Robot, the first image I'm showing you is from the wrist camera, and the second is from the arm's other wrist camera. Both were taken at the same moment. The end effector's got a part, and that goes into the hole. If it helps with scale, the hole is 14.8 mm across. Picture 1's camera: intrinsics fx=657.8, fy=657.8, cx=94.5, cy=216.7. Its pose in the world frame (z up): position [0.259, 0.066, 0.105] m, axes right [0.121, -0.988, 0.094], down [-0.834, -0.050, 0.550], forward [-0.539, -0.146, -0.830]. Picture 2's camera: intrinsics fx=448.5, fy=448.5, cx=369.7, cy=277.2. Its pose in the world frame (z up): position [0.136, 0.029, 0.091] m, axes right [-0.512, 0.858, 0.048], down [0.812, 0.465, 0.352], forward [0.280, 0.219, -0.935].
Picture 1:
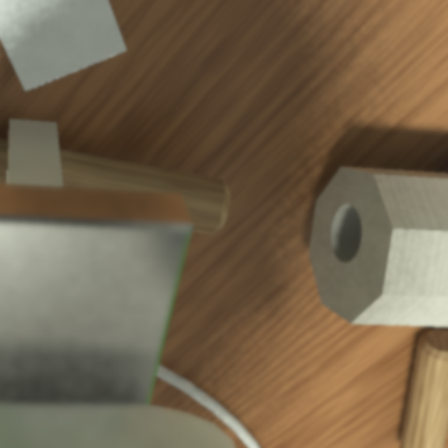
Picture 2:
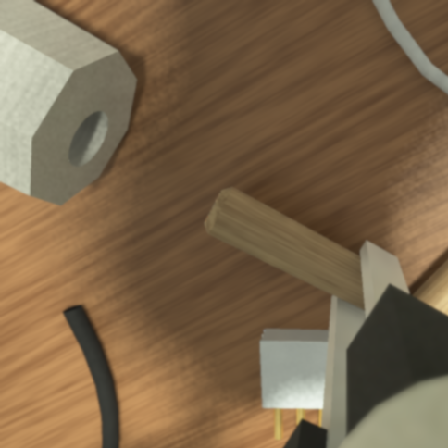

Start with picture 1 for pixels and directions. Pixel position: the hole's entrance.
(345, 233)
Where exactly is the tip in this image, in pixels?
(224, 208)
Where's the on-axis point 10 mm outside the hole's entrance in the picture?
(308, 231)
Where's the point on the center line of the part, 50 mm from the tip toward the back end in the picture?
(27, 172)
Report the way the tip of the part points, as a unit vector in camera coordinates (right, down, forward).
[0.98, 0.18, 0.02]
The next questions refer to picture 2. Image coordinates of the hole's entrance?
(89, 139)
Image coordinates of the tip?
(213, 206)
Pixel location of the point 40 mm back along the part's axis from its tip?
(339, 272)
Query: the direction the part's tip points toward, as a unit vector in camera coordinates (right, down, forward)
[-0.82, -0.43, -0.39]
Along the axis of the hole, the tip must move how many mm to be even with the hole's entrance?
30.9 mm
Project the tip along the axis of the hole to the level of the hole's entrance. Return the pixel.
(98, 145)
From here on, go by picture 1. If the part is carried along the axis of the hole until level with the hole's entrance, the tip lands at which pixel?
(339, 214)
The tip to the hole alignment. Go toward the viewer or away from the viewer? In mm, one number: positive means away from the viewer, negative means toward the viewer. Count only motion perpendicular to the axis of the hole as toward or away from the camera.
-3.7
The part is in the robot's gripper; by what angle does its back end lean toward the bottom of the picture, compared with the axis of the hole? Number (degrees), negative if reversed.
-7
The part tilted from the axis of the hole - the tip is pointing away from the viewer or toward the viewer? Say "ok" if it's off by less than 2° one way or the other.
toward
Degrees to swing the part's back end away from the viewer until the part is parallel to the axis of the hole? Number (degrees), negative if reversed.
-7
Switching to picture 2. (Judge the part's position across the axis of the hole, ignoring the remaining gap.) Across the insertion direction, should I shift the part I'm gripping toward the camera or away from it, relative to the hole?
I should shift it toward the camera.
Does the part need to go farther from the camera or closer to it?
Closer to the camera, by 6.0 mm.
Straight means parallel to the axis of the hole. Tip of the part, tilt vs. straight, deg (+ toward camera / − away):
10°
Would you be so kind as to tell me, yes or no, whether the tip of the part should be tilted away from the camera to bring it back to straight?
Yes
